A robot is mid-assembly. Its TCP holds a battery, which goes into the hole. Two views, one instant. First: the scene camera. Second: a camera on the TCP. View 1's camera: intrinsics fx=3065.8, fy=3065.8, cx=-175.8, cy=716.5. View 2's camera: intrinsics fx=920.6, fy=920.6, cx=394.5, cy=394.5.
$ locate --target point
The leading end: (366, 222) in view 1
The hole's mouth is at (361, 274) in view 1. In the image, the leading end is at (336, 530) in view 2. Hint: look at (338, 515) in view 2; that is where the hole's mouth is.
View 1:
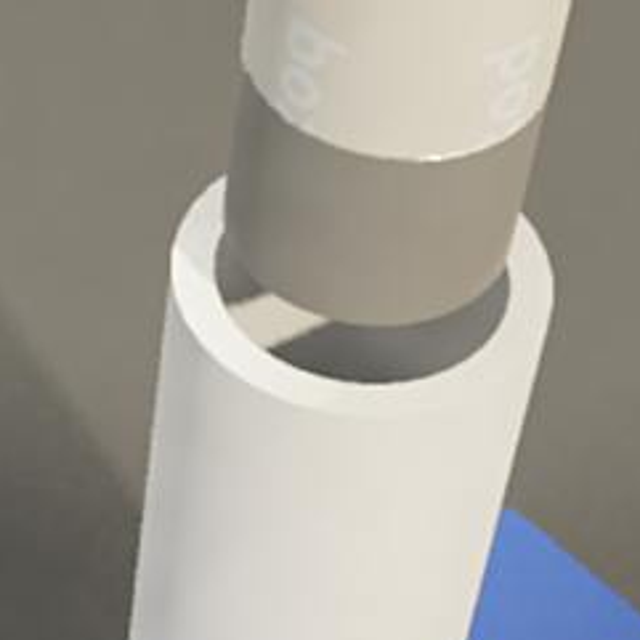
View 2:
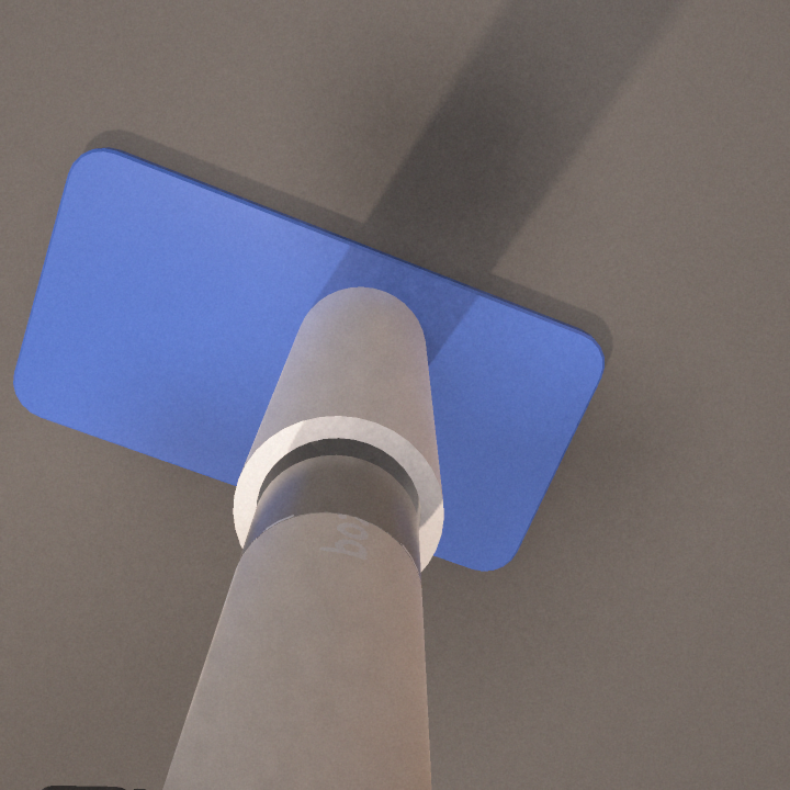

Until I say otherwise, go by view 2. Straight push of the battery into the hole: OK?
Yes. It's lined up and straight, so guide it straight in.
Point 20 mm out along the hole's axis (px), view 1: (399, 70)
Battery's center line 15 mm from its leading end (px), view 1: (395, 66)
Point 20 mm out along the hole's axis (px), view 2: (327, 593)
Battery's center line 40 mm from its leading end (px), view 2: (307, 743)
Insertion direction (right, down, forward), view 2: [0.00, -0.32, 0.95]
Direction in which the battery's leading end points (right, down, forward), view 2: [0.00, -0.32, 0.95]
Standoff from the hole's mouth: 5.2 mm
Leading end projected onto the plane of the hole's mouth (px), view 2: (338, 512)
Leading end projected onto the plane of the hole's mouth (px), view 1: (357, 272)
